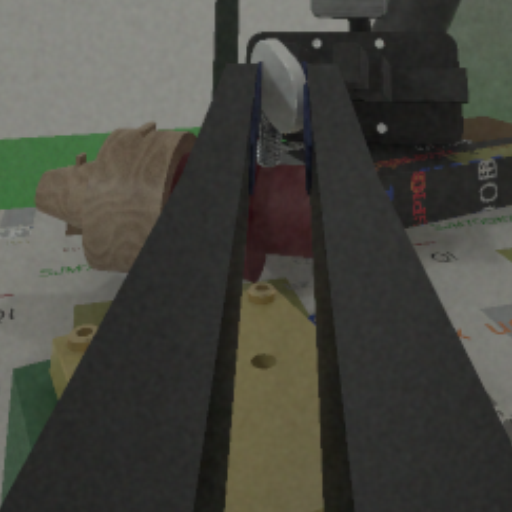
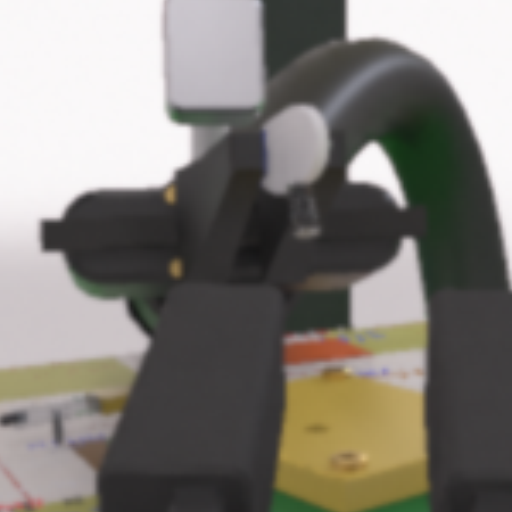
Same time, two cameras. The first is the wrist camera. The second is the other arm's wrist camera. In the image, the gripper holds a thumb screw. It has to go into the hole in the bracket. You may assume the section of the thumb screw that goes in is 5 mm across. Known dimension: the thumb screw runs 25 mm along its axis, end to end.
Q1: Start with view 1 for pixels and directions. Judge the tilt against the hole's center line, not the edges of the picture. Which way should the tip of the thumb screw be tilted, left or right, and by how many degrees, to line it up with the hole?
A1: Right, 6 degrees
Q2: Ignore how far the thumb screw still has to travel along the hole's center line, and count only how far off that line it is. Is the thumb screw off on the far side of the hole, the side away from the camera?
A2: No
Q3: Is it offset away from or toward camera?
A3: Toward
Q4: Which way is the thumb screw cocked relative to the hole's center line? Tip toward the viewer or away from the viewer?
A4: Away
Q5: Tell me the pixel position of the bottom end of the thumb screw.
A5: [267, 160]
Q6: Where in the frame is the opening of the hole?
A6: [263, 361]
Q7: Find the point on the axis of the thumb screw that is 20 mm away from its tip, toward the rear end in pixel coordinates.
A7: [278, 72]
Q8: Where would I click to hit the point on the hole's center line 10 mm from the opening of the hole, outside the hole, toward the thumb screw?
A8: [264, 305]
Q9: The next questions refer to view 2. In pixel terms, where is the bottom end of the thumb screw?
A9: [307, 234]
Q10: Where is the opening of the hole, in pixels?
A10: [316, 429]
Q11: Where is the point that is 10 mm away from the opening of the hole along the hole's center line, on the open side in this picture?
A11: [315, 380]
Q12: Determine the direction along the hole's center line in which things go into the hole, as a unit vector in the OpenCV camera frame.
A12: [0.01, 0.97, 0.23]
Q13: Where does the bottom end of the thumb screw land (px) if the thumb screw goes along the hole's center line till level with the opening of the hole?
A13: [312, 423]
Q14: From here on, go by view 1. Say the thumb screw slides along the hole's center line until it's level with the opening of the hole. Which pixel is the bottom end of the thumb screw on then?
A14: [263, 374]
